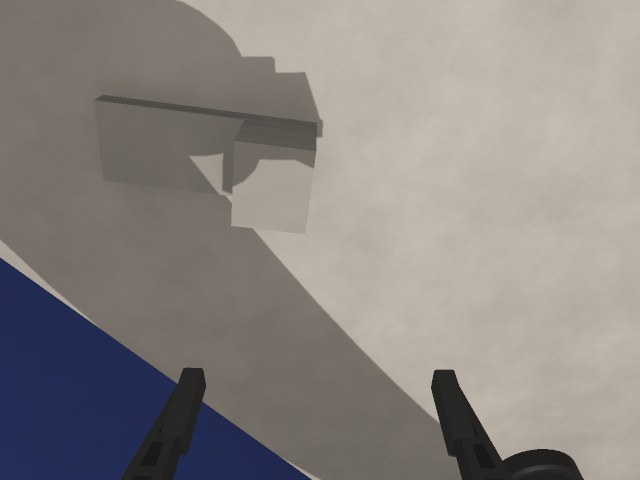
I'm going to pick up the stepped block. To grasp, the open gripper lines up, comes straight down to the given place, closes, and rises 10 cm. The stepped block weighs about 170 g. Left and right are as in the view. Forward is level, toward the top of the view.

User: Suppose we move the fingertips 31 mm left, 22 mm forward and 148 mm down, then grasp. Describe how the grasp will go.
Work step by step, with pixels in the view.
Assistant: Open fingertips: (203, 155) and (331, 156)
Their height above the table: 33 mm
Way in: clear.
The fingers overlap it by 20 mm from their tips.
Width at the pads: 44 mm
Once gripped, the pads press on it about 5° from head-on.
Weight: about 170 g
Center of mass: (240, 163), 28 mm horizontally from the middle of where it's gripped
The pads can hold that.
Answer: It's held firmly, and lifts cleanly.
